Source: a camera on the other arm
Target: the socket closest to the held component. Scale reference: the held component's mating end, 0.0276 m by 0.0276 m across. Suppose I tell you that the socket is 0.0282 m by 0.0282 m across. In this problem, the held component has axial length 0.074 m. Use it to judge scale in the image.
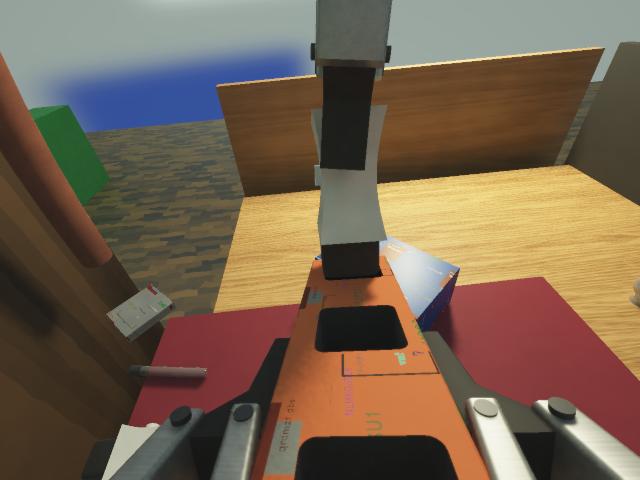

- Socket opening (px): (352, 268)
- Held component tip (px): (348, 266)
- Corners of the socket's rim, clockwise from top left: (326, 262), (377, 258), (383, 277), (324, 280)
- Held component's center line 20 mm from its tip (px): (347, 229)
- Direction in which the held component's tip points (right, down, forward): [0.06, 0.96, 0.26]
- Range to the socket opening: 15.7 cm
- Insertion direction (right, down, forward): [0.09, 0.97, 0.24]
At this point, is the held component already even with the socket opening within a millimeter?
Yes
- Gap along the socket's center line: 1 mm
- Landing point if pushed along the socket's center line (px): (348, 268)
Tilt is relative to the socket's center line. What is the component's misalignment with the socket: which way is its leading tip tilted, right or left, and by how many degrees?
Left, 2 degrees
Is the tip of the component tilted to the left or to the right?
The tip is tilted to the left.
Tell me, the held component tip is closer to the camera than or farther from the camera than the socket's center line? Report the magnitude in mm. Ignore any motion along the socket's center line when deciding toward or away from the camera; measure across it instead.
1 mm farther
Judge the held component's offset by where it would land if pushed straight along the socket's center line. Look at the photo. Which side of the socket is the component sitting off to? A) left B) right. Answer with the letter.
A
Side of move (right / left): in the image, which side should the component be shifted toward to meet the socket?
Right
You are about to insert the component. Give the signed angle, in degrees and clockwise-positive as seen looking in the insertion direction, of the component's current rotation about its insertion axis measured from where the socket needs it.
-6°
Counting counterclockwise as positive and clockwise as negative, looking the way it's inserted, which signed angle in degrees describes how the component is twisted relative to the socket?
6°
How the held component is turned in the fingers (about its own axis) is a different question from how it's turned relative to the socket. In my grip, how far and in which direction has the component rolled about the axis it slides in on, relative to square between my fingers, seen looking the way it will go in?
6° counterclockwise
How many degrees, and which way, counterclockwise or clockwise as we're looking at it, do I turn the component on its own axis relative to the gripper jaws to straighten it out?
6 degrees clockwise
